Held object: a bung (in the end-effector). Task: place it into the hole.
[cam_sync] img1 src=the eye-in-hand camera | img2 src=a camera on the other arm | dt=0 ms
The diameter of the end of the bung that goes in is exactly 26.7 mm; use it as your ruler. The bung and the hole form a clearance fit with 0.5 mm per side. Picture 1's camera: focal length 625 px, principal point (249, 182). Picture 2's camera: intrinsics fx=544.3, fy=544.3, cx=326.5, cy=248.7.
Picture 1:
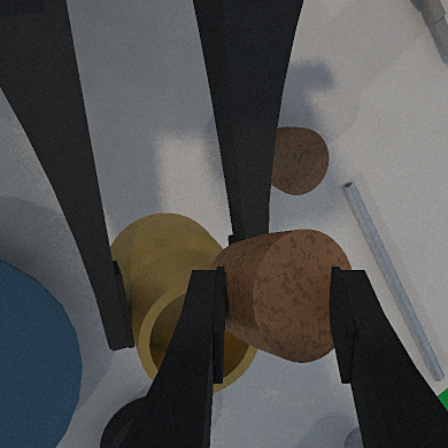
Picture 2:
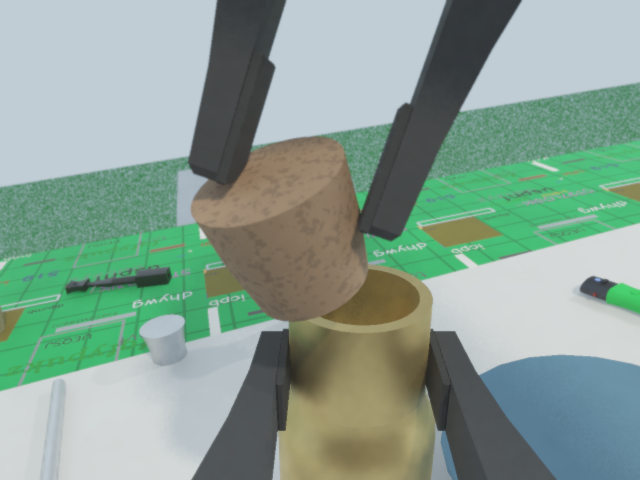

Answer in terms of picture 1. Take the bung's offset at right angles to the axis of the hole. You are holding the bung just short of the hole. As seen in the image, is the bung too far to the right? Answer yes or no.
Yes

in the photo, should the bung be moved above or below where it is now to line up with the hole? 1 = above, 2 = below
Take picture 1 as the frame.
2

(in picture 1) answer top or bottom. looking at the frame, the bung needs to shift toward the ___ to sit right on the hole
bottom

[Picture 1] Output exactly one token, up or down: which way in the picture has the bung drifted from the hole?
up

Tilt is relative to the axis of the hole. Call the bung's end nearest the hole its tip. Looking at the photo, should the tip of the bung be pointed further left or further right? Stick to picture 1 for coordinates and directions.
It should be pointed further right.

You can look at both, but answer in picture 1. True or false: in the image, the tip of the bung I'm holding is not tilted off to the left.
False

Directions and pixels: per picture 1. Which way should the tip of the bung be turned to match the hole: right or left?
Right

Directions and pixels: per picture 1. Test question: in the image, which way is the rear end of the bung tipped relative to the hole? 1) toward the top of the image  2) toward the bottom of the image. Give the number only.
1
